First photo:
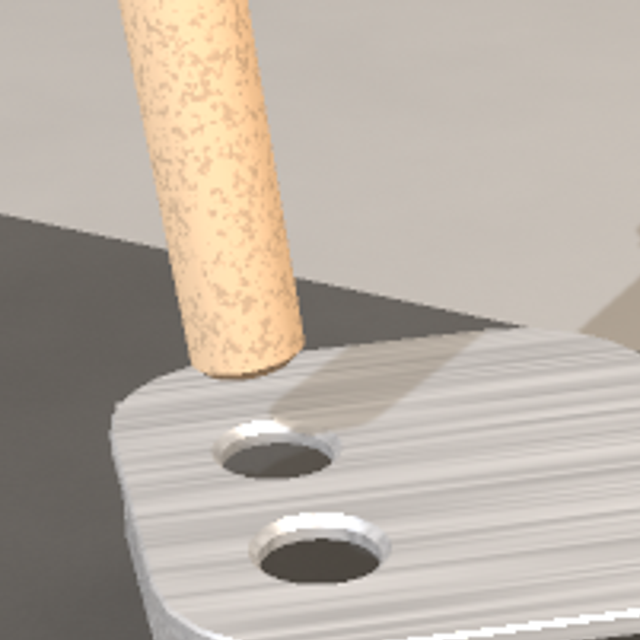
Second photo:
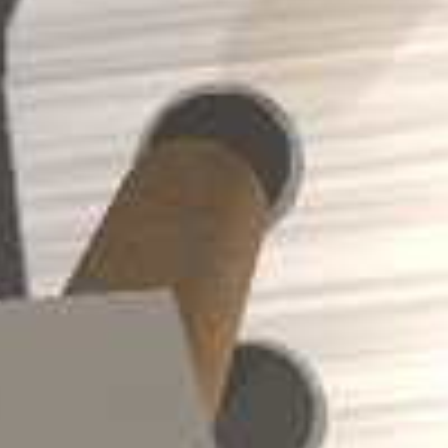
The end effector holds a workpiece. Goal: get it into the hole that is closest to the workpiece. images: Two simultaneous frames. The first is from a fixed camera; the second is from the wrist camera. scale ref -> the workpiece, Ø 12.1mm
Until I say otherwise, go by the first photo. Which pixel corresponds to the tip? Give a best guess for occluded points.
(249, 362)
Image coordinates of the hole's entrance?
(276, 448)
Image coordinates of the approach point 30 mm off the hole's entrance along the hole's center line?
(269, 176)
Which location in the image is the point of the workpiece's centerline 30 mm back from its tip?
(196, 72)
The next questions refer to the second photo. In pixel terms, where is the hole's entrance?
(219, 165)
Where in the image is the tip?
(193, 208)
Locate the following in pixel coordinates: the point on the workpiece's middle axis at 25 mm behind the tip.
(163, 283)
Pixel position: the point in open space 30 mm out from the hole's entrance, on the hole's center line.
(243, 271)
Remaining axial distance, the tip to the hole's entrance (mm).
11 mm
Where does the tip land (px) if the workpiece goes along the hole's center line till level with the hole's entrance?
(187, 174)
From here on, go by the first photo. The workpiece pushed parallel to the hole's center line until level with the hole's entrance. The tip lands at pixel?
(252, 453)
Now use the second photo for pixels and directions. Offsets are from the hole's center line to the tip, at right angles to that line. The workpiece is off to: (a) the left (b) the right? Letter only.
a
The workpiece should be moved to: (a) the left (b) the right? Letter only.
b
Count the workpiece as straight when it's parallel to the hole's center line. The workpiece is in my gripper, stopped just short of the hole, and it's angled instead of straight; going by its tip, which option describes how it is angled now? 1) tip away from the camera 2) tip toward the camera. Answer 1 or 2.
1
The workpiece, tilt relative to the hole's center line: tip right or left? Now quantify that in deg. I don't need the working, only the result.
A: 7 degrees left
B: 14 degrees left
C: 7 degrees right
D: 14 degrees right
C
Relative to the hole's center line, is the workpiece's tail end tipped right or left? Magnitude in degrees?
left, 7 degrees
